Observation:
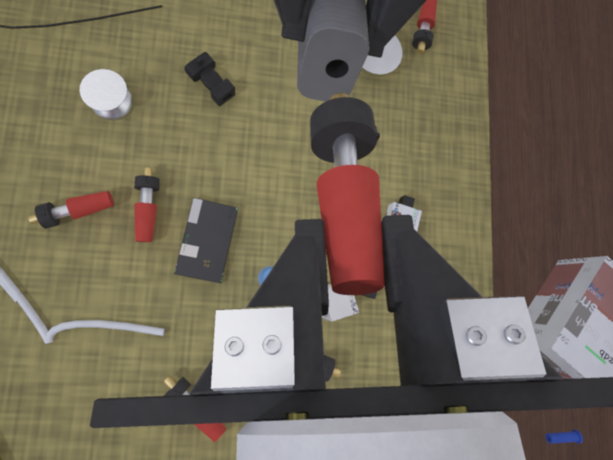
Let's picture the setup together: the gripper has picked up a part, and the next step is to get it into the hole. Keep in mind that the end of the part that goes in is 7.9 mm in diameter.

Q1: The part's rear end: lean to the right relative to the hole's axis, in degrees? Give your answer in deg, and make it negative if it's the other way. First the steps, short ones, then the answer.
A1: Leading end at (339, 99)
50 mm back along its center line: (352, 227)
If it were straight, that would be at (344, 227)
The difference has a component of 8.1 px to the right
At about 3.4 px/mm, that's 8.1 / 3.4 = 2.4 mm
Its rear end leans asin(2.4 / 50) = 3° that way, so its leading end points to the left
Answer: 3

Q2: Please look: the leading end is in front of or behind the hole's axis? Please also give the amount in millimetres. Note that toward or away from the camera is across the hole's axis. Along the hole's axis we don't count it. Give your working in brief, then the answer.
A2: Leading end at (339, 99), hole at (337, 68)
Gap along the axis ≈ 20.3 mm
Pushed straight in, it lands at (338, 58)
Its miss has a component of 10.5 px toward the viewer
Scale that way ≈ 2.15 px/mm
Offset = 10.5 / 2.15 = 4.9 mm
Answer: 4.9 mm in front
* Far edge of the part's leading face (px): (339, 106)
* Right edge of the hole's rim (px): (348, 68)
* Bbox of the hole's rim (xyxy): [325, 59, 348, 78]
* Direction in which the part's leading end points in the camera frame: [-0.04, -0.90, 0.43]
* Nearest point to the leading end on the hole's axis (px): (338, 109)
